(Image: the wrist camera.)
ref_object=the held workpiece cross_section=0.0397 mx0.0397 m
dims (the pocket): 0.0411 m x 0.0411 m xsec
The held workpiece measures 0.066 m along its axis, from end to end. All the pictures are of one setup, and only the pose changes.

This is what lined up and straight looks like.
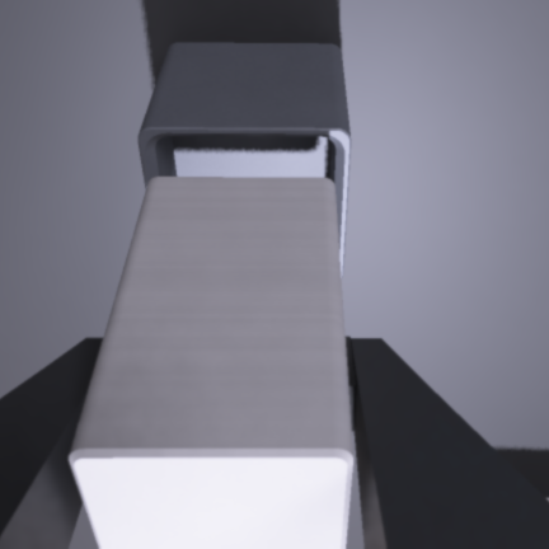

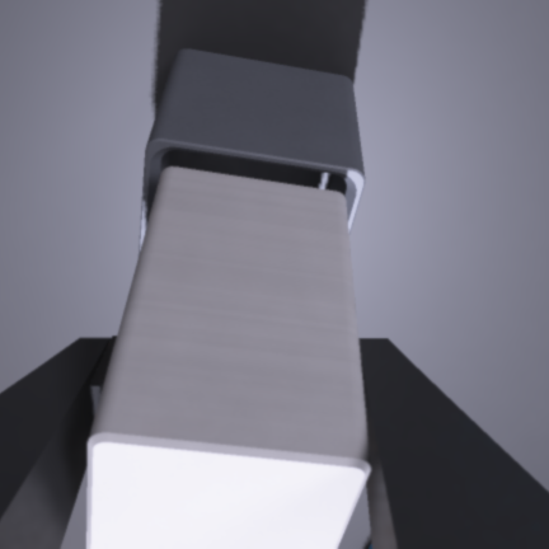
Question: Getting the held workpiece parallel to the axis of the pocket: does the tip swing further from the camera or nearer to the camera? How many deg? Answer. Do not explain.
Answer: Nearer, 0.6°
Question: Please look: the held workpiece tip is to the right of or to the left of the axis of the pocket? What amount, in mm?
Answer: 0 mm
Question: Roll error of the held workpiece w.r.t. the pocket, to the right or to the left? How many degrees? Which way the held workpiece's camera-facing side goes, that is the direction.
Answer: 0.0°
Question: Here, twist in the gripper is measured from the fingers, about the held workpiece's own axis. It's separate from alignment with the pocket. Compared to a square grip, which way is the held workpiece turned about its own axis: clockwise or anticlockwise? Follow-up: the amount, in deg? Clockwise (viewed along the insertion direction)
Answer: Clockwise, 10.4°
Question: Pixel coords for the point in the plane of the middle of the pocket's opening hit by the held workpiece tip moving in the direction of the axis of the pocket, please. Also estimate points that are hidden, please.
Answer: (244, 238)

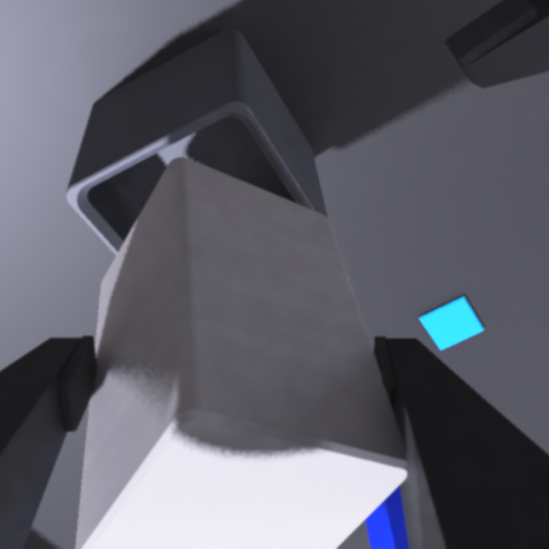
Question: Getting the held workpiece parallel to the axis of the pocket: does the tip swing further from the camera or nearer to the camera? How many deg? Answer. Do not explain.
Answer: Further, 0.3°
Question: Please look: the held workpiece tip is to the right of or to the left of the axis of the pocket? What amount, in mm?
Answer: Right, 2 mm
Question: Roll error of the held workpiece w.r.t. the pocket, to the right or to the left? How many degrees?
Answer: Left, 30.9°
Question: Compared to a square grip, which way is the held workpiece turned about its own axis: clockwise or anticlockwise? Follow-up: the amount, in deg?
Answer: Clockwise, 31.2°
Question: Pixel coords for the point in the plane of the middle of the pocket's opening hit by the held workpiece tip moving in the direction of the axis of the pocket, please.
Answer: (215, 225)

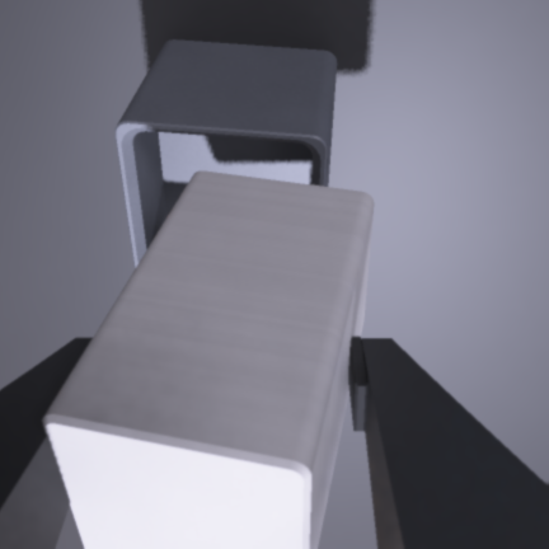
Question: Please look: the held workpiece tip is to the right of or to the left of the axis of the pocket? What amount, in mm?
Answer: Right, 15 mm
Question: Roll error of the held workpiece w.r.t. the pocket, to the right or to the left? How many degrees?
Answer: Left, 1.6°
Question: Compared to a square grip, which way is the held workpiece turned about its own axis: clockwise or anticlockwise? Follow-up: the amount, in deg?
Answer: Clockwise, 0.2°
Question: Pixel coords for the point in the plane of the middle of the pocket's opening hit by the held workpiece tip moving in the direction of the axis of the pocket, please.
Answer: (287, 222)

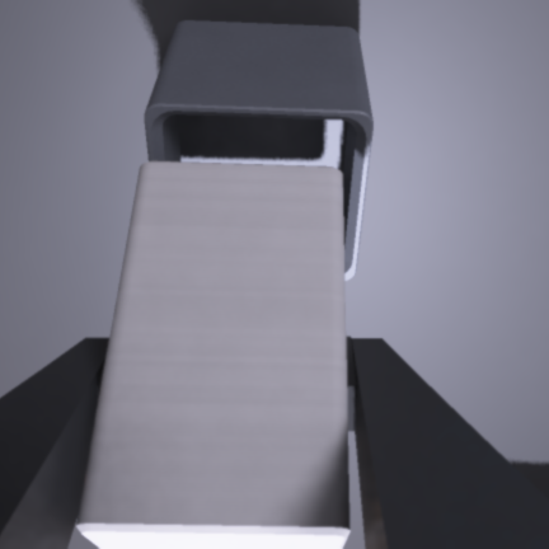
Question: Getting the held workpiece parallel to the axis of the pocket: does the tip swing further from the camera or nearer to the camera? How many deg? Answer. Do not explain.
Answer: Further, 19.1°
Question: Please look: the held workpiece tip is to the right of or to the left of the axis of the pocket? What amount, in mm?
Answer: Left, 3 mm
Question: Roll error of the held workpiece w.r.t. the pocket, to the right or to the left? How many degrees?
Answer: Left, 0.5°
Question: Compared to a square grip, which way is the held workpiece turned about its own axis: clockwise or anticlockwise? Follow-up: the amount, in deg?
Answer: Clockwise, 1.3°
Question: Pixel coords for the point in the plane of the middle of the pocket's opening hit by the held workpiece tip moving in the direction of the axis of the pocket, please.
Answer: (246, 199)

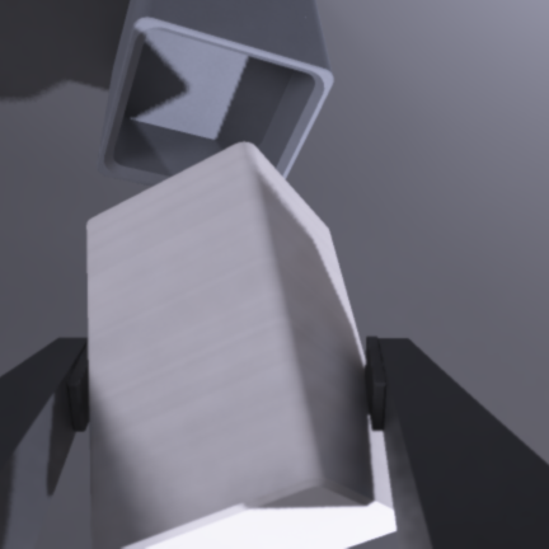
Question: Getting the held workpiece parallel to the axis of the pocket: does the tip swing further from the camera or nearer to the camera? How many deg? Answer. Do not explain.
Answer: Further, 6.6°
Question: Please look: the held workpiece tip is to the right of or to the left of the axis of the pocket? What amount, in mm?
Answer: Right, 1 mm
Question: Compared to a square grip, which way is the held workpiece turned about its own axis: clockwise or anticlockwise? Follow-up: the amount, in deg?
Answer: Anticlockwise, 27.2°
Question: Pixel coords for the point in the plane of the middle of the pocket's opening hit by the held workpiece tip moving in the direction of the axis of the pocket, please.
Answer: (213, 139)

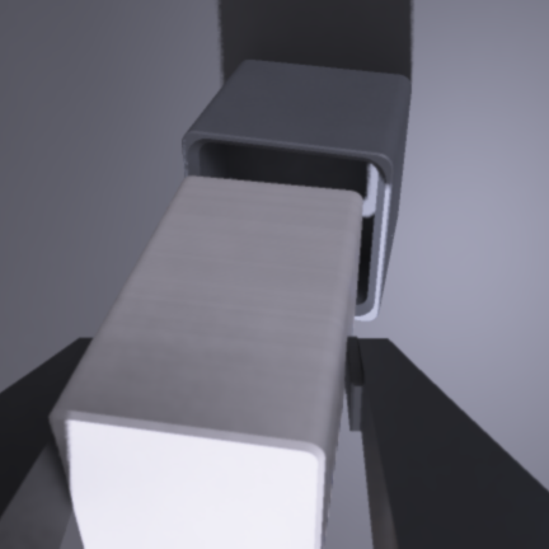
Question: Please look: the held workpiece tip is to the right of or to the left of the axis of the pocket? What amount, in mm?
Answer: Left, 1 mm
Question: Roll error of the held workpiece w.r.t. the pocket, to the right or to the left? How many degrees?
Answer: 0.0°
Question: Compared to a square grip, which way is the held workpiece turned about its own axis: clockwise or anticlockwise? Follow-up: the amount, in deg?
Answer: Clockwise, 0.5°
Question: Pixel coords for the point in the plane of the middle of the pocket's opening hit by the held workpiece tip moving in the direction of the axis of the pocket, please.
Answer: (279, 239)

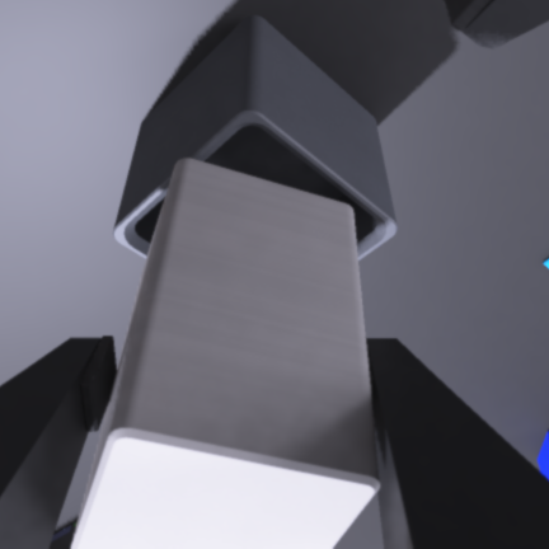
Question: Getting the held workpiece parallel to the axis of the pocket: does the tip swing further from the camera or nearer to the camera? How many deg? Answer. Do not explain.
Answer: Nearer, 1.9°
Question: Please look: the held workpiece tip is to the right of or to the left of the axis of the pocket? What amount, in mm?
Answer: Left, 3 mm
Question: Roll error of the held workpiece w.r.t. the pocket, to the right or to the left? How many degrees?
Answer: Left, 24.9°
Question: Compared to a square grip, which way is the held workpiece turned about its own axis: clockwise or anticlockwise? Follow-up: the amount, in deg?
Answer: Clockwise, 19.7°
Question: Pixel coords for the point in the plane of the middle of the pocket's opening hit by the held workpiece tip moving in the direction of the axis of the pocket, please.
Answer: (243, 242)
